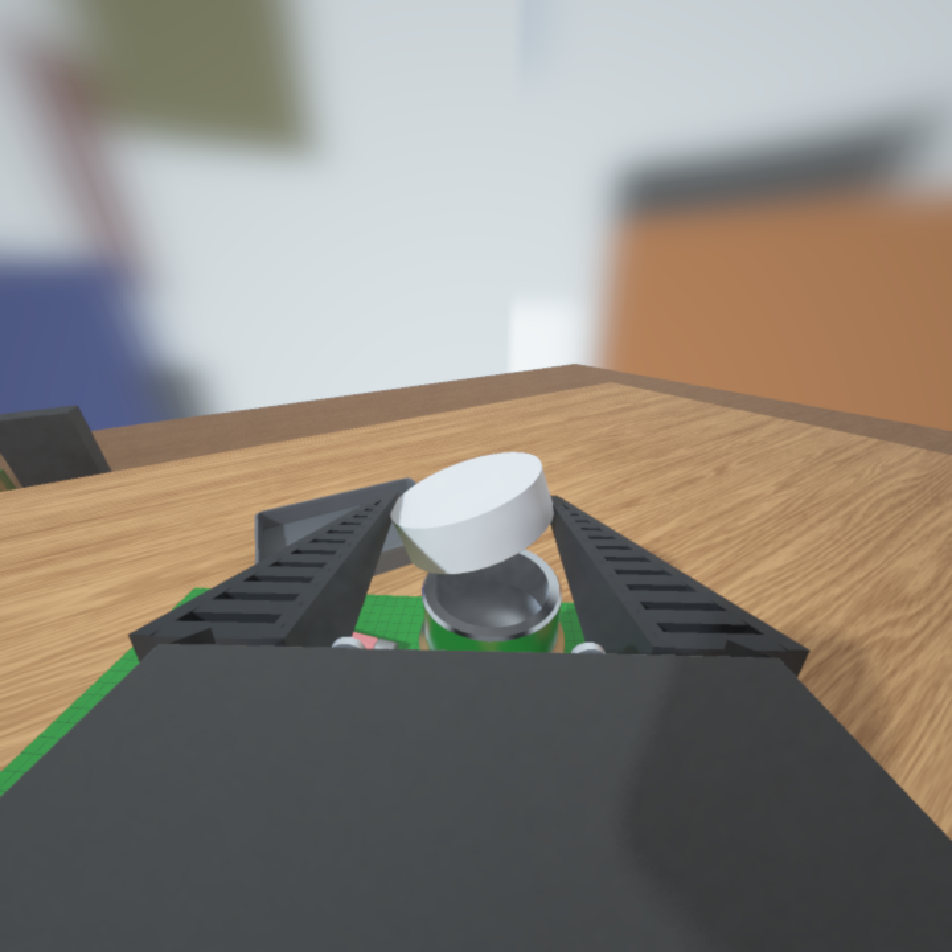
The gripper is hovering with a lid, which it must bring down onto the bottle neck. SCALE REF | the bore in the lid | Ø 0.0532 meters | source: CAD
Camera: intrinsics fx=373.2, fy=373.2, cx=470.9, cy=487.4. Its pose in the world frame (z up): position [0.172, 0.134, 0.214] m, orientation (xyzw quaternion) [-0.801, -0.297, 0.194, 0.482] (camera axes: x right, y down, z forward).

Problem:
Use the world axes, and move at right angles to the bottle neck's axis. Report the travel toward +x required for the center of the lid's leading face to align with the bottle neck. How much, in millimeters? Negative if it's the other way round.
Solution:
9.9

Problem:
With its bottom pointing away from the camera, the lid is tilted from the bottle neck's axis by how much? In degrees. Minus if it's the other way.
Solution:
-5

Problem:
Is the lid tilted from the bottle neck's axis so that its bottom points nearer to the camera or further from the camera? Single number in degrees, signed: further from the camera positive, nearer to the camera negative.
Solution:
-5

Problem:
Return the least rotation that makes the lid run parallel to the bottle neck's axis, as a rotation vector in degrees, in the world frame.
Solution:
[-8, 16, 0]

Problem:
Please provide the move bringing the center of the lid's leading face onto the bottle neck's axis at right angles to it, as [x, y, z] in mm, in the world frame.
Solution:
[9.9, -5.3, 0.0]

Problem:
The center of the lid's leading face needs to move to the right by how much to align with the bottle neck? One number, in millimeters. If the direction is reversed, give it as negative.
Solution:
4.2

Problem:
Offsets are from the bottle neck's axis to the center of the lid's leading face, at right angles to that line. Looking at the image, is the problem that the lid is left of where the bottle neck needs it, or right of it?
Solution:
It's left of it.

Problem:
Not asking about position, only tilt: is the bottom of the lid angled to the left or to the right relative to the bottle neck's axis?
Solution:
right

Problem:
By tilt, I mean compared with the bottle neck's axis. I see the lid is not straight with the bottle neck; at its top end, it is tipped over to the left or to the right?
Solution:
It is tipped to the left.

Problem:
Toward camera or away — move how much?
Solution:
10.5 mm toward the camera.

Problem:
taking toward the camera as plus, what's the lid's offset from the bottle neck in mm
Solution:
-10.5 mm
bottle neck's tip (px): (491, 582)
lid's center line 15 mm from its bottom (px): (466, 491)
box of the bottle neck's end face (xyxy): [424, 543, 559, 636]
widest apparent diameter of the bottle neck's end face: 135 px
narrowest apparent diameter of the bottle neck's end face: 93 px
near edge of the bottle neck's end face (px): (492, 636)
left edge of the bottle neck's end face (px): (425, 582)
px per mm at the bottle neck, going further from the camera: 1.8
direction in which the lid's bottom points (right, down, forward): [0.32, 0.88, 0.35]
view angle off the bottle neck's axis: 48°
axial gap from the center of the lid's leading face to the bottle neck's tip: 18.5 mm
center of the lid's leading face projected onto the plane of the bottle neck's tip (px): (480, 564)
